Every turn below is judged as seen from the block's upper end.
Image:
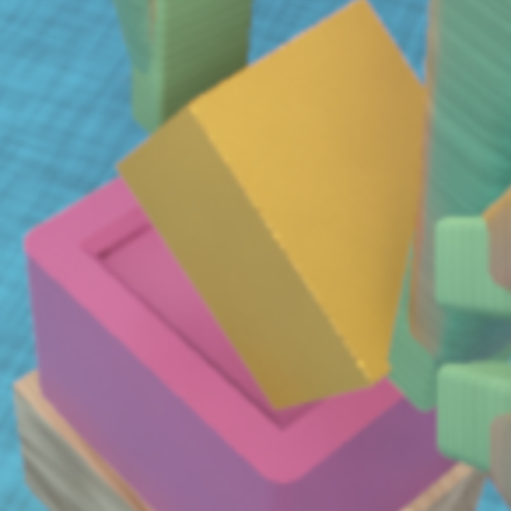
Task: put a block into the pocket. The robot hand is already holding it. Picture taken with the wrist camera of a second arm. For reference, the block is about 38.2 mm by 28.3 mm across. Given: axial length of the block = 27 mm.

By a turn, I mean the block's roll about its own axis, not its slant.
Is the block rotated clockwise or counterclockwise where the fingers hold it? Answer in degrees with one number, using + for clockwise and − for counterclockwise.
-7
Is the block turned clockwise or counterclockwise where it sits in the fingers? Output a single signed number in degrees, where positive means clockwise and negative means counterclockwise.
-7
